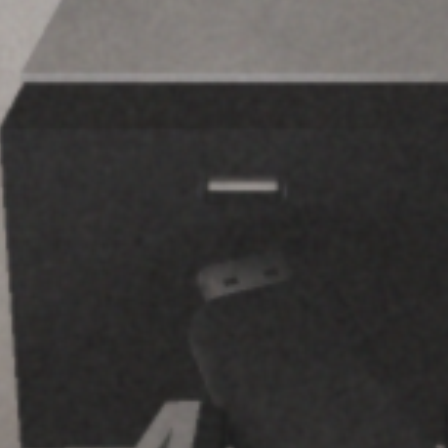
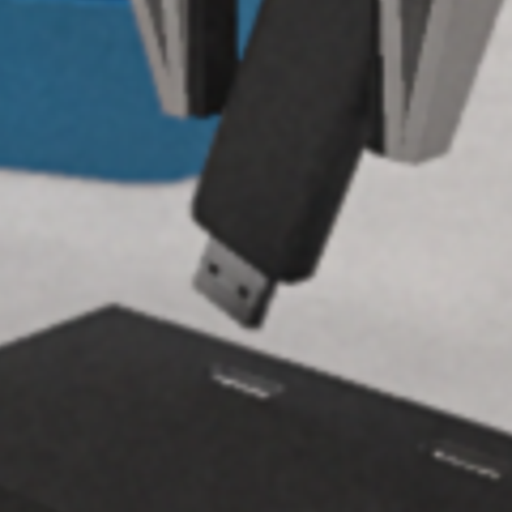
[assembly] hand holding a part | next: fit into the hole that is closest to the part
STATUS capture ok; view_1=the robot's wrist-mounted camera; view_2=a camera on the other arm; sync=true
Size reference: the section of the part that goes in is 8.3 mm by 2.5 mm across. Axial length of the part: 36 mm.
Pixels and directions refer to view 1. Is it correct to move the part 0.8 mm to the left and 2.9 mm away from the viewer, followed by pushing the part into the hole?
No. That move goes the wrong way. Swing the part's back end 21° to the left and 4° away from the viewer, pivoting on its leading end. Shift the part 0.8 mm to the left and 2.9 mm toward the viewer. Then slide it straight in.

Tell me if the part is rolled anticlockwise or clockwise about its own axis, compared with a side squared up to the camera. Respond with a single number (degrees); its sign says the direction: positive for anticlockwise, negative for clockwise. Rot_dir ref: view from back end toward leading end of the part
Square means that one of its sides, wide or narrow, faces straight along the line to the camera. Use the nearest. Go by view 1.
-22
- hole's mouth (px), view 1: (241, 191)
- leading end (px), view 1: (240, 269)
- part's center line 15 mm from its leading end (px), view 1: (292, 370)
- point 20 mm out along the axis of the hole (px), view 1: (223, 325)
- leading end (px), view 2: (226, 306)
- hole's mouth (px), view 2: (242, 379)
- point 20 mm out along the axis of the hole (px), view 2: (244, 175)
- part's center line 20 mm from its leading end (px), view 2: (295, 121)
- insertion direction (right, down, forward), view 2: [0.01, 0.97, 0.25]
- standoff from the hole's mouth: 8.2 mm
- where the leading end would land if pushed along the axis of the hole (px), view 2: (225, 390)
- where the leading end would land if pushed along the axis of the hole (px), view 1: (246, 217)
